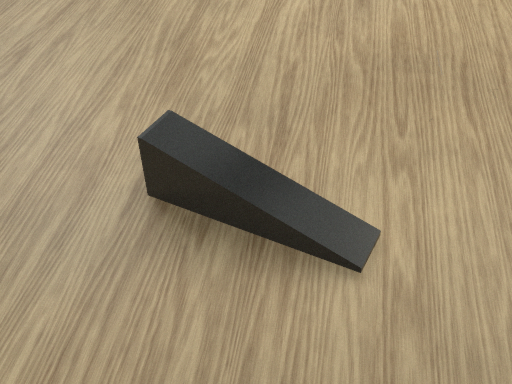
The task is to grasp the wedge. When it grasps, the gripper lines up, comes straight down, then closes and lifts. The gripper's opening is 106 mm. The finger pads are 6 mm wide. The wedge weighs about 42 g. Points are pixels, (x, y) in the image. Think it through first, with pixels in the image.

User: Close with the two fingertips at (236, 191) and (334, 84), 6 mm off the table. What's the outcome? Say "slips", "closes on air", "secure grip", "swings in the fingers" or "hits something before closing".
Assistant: Way in: a finger hits the wedge at (224, 167).
Answer: hits something before closing
